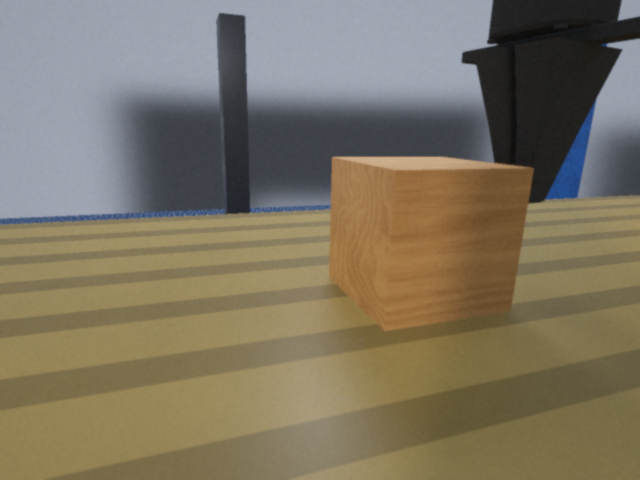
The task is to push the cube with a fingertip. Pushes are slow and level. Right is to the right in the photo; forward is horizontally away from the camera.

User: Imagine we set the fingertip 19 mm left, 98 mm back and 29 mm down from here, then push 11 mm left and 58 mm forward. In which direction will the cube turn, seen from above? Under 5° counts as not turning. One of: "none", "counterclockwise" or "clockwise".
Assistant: counterclockwise
